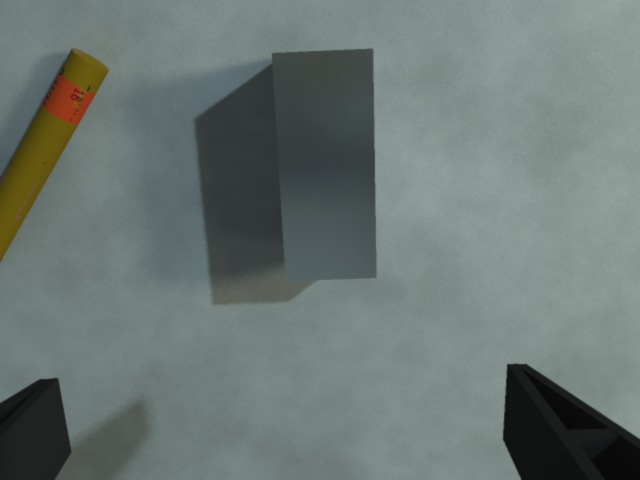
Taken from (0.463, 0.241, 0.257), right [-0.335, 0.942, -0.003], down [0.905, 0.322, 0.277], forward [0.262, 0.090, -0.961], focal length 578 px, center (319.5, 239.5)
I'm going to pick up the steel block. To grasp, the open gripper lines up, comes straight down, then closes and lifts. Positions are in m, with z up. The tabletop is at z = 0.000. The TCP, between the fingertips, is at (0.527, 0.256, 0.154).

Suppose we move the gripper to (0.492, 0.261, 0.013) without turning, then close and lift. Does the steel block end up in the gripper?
Yes
